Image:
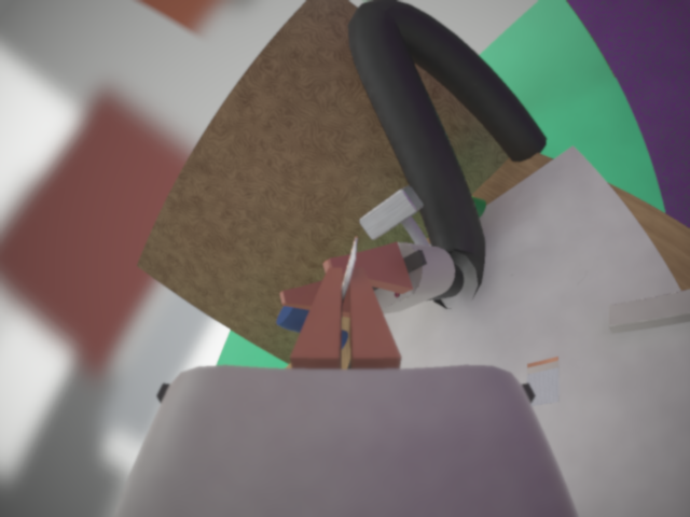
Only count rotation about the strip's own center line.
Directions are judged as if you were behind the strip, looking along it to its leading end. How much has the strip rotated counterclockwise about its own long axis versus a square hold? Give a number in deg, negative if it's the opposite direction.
-14.4
